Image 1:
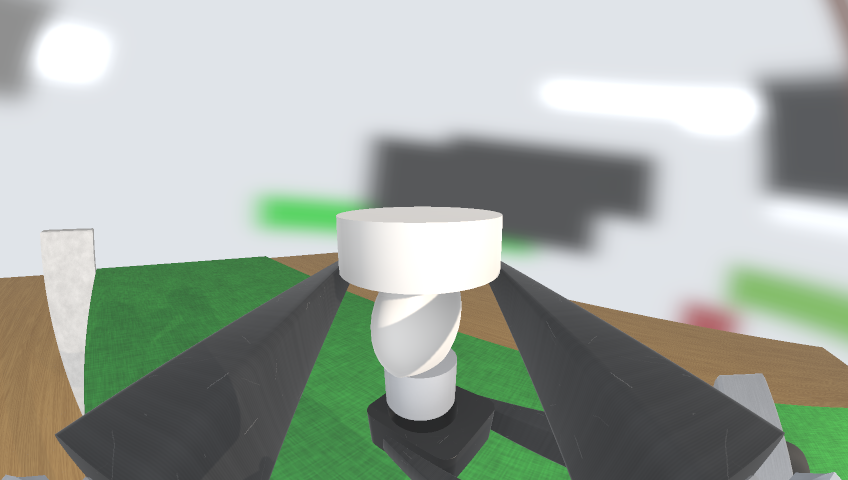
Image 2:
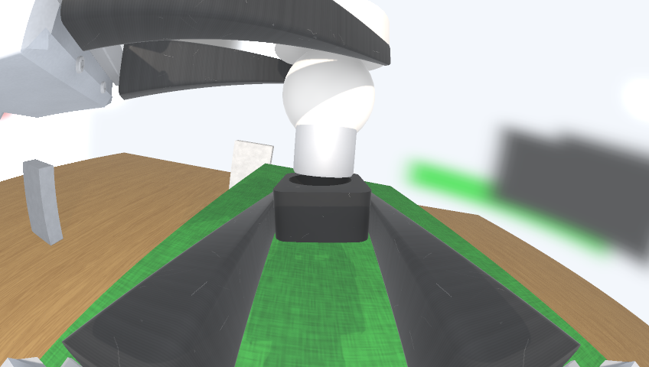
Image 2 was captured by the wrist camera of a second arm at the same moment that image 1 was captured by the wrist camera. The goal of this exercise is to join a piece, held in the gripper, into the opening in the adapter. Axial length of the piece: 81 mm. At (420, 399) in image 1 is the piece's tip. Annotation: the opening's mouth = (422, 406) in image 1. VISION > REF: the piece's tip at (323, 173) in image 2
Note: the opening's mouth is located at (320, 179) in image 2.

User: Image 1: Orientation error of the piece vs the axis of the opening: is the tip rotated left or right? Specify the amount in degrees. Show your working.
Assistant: Tip at (420, 399)
50 mm back along its center line: (419, 294)
If it were straight, that would be at (420, 299)
The difference has a component of 0.8 px left
At about 2.73 px/mm, that's 0.8 / 2.73 = 0.3 mm
Its back end leans asin(0.3 / 50) = 0° that way
So: 0°
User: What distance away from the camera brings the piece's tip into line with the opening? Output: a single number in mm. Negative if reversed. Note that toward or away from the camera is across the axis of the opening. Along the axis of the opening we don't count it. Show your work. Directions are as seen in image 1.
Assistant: Image 1: tip at (420, 399), opening at (422, 406)
Image 2: tip at (323, 173), opening at (320, 179)
Let g be the gap along the axis, d the offset away from image 1's camera, and s the offset to the right in image 1
s ≈ -1.0 mm
In image 1 it looks 3.5 mm out along the axis: 0.69 g + 0.72 d = 3.5
In image 2 it looks 2.8 mm out along the axis: 0.98 g + 0.11 d - 0.15 s = 2.8
Solving: g = 2.4 mm, d = 2.5 mm
So: -2.5
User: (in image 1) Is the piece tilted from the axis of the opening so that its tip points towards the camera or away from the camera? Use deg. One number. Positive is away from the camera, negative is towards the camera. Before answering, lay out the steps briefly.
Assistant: Tip at (420, 399)
50 mm back along its center line: (419, 294)
If it were straight, that would be at (420, 299)
The difference has a component of 5.0 px away from the camera
At about 1.18 px/mm, that's 5.0 / 1.18 = 4.2 mm
Its back end leans asin(4.2 / 50) = 5° that way, so its tip points towards the camera
So: -5
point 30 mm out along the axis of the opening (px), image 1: (423, 353)
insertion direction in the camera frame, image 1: [0.00, 0.97, 0.26]
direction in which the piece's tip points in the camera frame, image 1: [0.00, 0.98, 0.18]
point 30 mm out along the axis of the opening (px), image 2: (320, 116)
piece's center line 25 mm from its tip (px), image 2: (326, 123)
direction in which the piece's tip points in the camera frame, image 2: [-0.07, 0.99, 0.15]
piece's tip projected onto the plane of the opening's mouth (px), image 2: (323, 178)
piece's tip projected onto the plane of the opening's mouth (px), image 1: (420, 402)
